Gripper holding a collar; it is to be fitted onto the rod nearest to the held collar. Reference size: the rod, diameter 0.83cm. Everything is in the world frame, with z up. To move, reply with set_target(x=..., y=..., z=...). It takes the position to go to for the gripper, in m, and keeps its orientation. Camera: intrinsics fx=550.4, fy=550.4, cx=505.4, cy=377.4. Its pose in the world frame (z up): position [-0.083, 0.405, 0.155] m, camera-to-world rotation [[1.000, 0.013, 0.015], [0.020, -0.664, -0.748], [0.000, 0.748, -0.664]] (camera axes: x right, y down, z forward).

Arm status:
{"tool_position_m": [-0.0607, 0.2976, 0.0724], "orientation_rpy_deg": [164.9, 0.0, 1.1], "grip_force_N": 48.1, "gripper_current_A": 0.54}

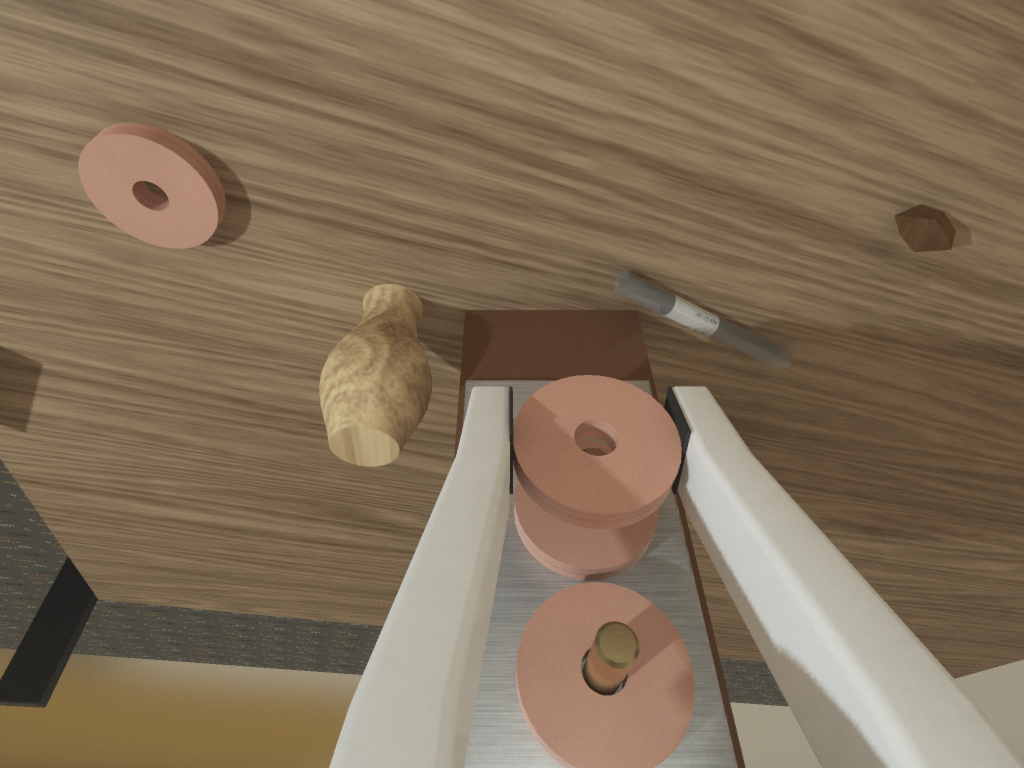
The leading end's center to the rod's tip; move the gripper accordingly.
set_target(x=-0.0600, y=0.2959, z=0.0726)
